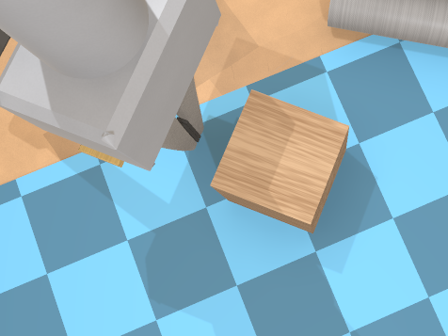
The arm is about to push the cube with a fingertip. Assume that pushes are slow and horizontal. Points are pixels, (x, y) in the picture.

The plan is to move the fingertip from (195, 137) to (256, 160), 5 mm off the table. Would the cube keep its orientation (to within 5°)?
Yes.
